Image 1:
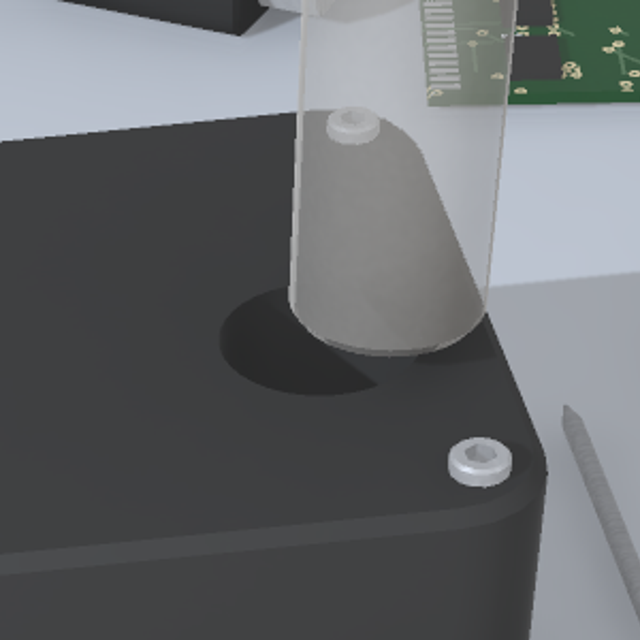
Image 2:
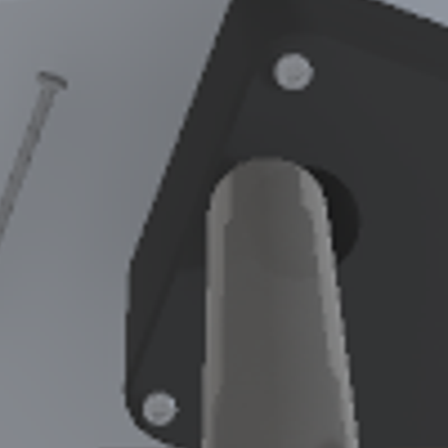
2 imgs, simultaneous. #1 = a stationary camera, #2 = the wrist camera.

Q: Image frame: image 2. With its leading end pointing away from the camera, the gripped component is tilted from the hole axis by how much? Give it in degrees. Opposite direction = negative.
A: -1.4
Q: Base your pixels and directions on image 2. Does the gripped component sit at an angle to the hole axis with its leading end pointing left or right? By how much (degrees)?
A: right, 2.6°
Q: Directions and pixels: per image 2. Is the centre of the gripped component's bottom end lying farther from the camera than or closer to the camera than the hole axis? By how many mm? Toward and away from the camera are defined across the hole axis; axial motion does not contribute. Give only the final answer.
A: closer, 3.3 mm
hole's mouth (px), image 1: (319, 338)
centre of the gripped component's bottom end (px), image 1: (386, 310)
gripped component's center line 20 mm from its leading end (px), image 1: (404, 66)
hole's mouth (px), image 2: (300, 223)
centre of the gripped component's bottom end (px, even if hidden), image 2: (267, 211)
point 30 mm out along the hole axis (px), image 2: (319, 304)
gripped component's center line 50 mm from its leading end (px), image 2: (276, 373)
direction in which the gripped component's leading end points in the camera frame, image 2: [0.06, -0.50, 0.86]
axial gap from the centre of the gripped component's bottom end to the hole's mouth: 2.3 mm
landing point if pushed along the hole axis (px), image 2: (266, 205)
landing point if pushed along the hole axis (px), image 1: (385, 336)
